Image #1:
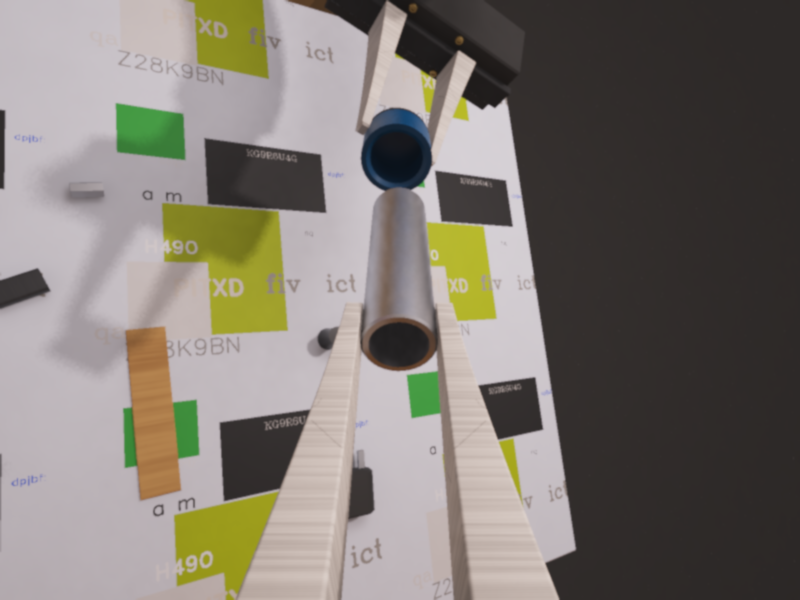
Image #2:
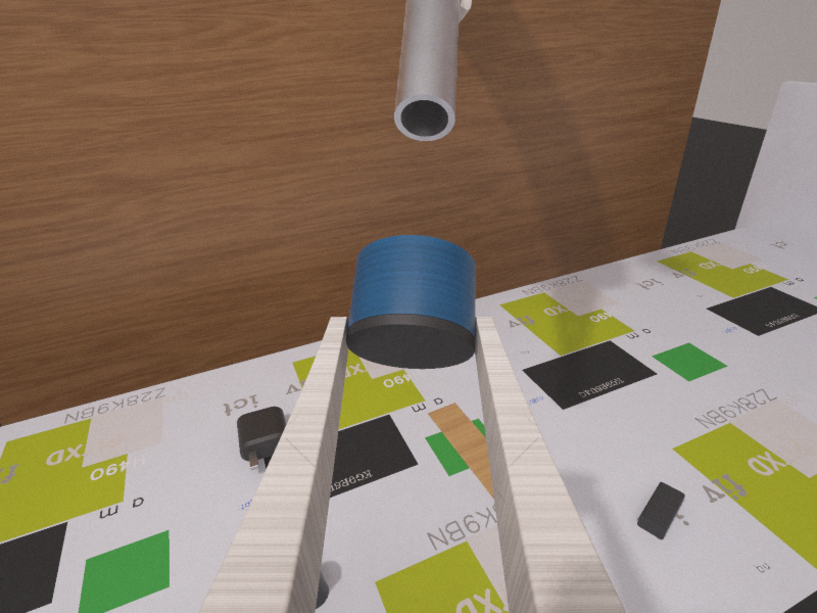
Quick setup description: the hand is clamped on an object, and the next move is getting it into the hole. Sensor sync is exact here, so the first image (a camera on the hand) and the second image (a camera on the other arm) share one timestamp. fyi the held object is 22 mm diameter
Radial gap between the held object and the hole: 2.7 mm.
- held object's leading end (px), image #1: [399, 212]
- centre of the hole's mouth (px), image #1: [396, 159]
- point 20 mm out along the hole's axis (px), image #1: [396, 175]
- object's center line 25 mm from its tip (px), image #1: [399, 243]
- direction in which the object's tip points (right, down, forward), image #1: [0.00, -0.61, 0.79]
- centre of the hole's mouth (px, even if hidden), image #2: [415, 267]
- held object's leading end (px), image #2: [424, 119]
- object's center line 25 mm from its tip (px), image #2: [428, 69]
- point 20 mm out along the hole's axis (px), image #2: [419, 214]
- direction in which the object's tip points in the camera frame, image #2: [-0.07, 0.91, -0.41]
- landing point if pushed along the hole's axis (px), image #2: [413, 264]
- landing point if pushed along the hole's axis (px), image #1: [399, 157]
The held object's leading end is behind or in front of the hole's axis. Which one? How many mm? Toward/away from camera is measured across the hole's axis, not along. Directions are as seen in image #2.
2 mm in front
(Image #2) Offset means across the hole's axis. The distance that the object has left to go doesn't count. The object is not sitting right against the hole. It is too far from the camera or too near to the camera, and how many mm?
Too near to the camera, by 2 mm.
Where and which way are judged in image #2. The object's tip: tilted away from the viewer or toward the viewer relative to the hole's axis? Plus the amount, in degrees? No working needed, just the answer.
0°
